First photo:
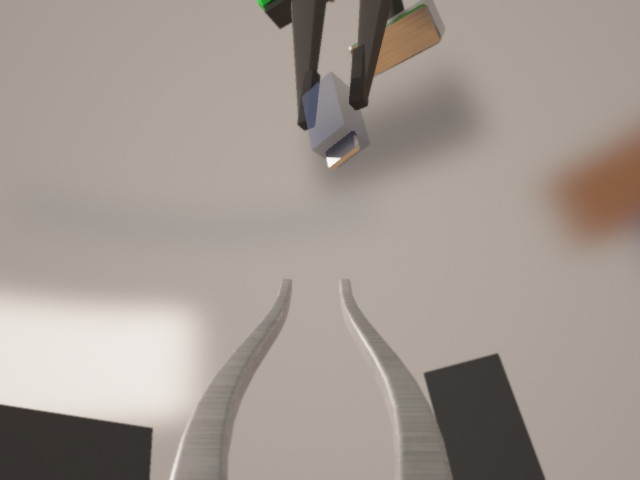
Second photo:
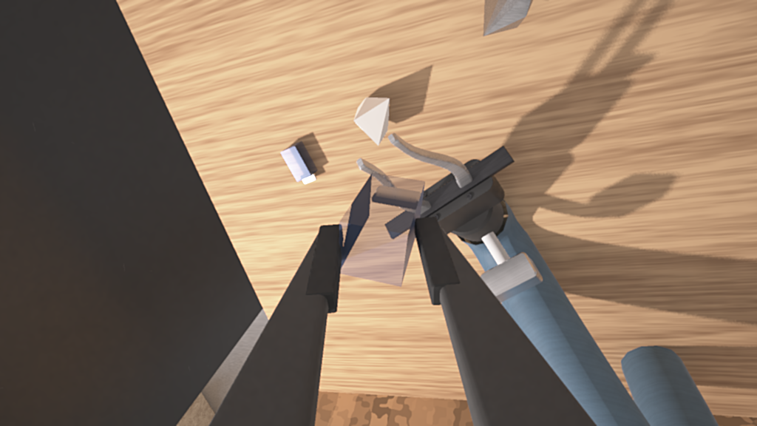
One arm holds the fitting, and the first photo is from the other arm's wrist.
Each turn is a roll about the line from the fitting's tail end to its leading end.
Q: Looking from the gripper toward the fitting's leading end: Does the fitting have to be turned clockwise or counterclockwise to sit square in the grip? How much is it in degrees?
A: Counterclockwise, 8°
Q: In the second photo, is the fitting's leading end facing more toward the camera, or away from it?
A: Away
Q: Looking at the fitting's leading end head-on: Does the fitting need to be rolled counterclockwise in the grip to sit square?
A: No
